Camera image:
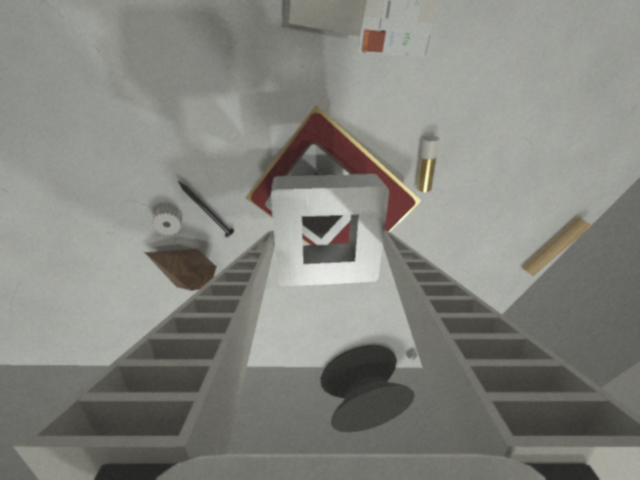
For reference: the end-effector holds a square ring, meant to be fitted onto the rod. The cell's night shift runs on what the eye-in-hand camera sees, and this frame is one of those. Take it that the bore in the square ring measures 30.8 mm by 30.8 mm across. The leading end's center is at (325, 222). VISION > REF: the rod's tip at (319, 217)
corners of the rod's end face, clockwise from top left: (316, 193), (343, 215), (321, 239), (294, 219)
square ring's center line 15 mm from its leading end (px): (328, 234)
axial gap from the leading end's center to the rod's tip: 15.4 mm
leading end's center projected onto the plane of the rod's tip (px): (324, 214)
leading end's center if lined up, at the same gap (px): (319, 226)
